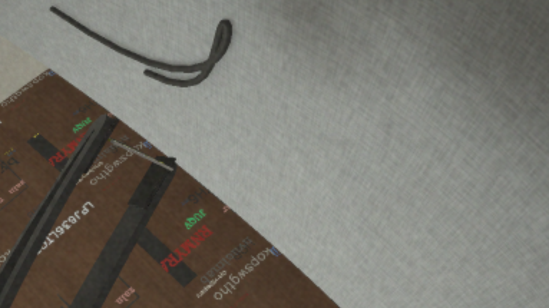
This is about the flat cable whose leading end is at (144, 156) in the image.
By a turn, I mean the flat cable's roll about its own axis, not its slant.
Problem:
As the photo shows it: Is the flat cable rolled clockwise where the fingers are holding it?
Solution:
No

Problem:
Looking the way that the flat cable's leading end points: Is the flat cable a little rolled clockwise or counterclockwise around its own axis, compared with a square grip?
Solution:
Clockwise

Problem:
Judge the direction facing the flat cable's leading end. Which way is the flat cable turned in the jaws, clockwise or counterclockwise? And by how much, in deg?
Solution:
Counterclockwise, 8°
